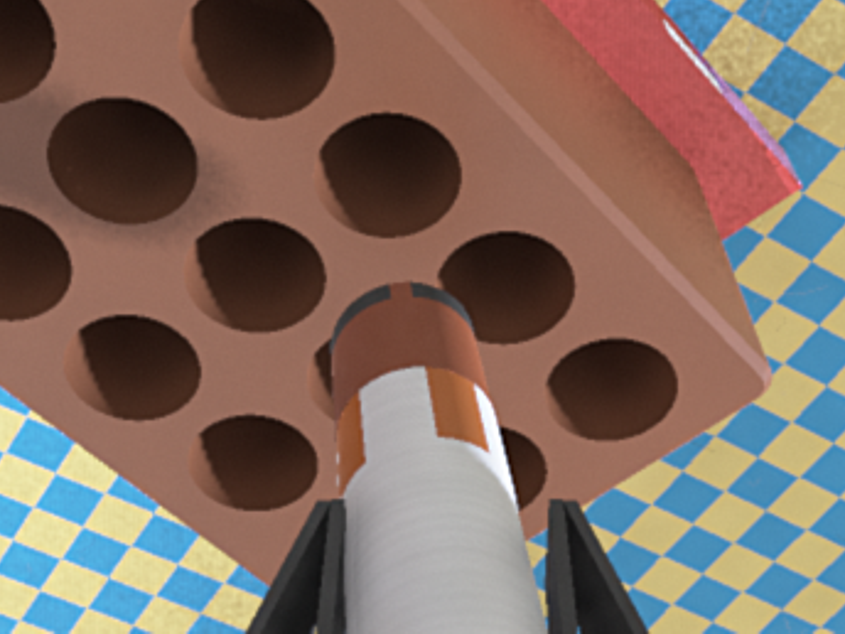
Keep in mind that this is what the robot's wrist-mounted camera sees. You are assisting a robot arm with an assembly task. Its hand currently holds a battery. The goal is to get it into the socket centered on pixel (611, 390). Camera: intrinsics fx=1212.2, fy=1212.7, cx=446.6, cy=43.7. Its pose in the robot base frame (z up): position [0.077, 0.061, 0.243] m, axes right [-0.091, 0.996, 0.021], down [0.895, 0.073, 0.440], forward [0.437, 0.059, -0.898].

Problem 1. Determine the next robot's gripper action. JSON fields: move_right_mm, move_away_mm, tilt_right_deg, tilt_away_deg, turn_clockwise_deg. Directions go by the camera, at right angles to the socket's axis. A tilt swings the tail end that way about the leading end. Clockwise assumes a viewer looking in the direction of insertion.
{"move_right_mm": 32.1, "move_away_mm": 31.2, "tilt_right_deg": -6, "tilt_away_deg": 5, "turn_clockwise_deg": 0}

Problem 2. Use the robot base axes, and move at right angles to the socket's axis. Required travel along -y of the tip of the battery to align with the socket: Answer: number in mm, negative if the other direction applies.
-37.6

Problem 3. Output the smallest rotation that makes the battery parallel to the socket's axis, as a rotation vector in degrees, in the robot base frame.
[5, 6, 0]

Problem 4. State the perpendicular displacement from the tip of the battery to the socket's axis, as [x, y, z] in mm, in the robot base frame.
[24.3, 37.6, 0.0]

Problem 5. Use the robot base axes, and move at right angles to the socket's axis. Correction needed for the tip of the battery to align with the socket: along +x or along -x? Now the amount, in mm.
24.3 mm +x

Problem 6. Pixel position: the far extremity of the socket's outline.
(614, 440)

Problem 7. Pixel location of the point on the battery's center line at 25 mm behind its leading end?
(419, 456)

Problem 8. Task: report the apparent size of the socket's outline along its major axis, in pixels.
134

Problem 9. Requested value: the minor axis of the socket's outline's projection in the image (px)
102

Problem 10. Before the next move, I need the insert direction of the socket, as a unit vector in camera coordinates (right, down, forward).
[-0.02, -0.44, 0.90]

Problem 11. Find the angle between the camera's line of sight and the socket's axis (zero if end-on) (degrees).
43

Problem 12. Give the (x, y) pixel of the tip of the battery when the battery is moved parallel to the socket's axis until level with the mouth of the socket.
(403, 261)

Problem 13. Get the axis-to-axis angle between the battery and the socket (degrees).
8
